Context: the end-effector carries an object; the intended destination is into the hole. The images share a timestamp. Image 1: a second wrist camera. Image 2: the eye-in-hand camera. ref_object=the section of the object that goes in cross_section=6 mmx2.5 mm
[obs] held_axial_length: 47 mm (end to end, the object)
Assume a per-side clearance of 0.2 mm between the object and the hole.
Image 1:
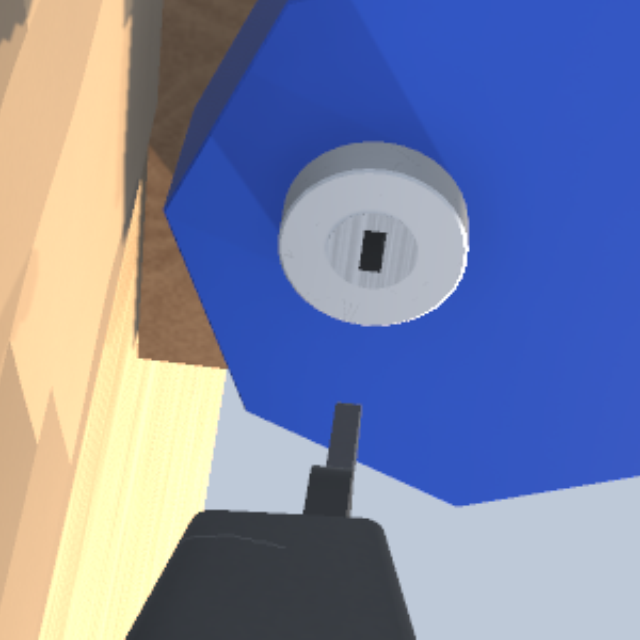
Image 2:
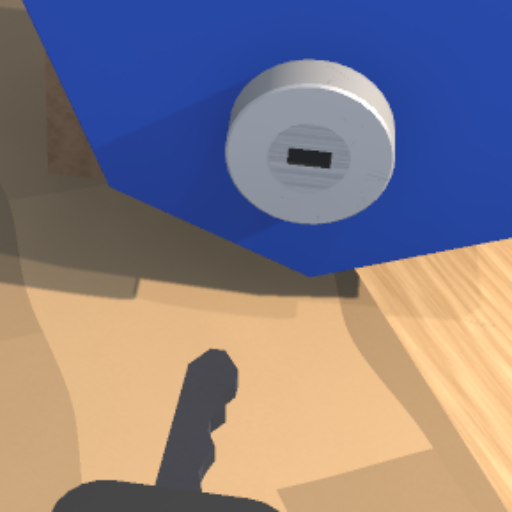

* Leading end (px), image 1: (349, 410)
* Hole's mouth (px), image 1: (372, 251)
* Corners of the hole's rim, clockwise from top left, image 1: (364, 229), (386, 232), (380, 272), (358, 269)
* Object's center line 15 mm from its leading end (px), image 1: (335, 505)
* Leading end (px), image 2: (217, 356)
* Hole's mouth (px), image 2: (309, 158)
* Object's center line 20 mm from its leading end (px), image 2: (185, 486)
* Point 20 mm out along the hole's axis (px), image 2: (303, 242)
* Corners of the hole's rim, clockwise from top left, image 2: (288, 147), (332, 152), (330, 168), (286, 164)
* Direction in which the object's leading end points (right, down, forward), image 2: [0.17, -0.60, 0.78]
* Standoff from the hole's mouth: 0.0422 m
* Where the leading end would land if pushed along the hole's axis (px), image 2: (247, 159)
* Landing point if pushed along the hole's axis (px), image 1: (369, 192)
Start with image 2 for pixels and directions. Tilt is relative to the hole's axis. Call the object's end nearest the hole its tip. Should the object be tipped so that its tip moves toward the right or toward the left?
Its tip should move toward the left.
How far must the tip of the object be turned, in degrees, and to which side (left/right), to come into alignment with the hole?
4 degrees, left
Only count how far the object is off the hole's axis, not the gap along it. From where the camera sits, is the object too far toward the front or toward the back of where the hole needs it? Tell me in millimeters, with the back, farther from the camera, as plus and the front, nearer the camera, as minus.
+1.5 mm
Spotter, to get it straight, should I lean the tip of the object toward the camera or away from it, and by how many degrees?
Away from the camera, 2°
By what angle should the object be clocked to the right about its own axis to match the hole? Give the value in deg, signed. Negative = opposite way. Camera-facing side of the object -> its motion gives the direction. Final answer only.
4
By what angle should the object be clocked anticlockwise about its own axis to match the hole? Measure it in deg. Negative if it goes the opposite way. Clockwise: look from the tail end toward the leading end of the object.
-4
